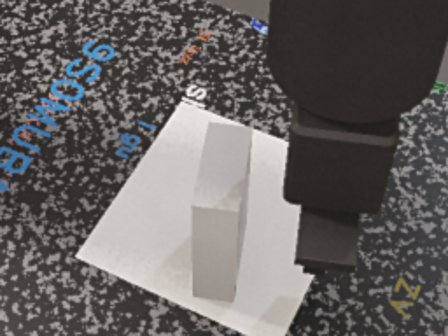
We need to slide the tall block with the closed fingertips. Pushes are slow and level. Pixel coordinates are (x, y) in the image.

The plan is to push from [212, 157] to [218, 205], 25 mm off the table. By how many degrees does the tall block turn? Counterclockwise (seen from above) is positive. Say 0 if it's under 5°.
0
